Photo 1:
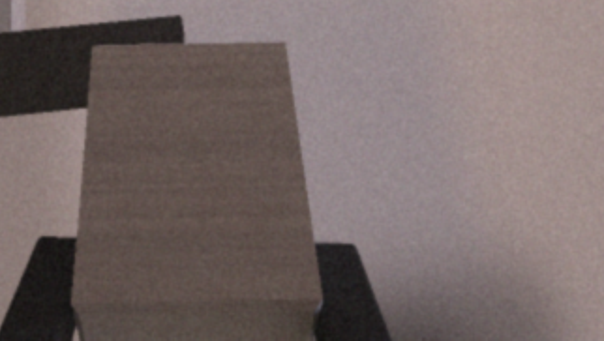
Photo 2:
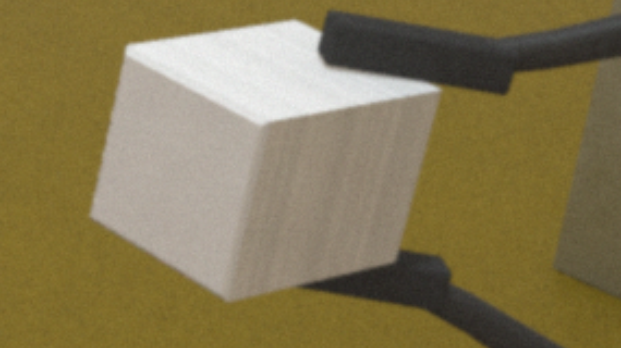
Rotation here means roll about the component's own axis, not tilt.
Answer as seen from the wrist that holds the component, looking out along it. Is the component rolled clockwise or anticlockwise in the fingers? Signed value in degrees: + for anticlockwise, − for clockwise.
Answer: 0
